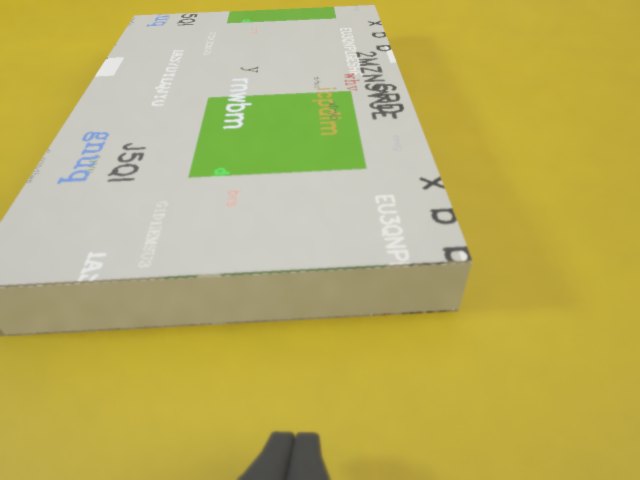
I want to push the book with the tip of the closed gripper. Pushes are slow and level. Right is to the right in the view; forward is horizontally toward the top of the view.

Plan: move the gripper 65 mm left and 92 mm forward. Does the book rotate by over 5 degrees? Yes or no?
Yes

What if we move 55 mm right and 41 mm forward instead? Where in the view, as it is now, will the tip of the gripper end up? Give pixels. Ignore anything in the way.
[495, 291]

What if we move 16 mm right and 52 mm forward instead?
[354, 267]
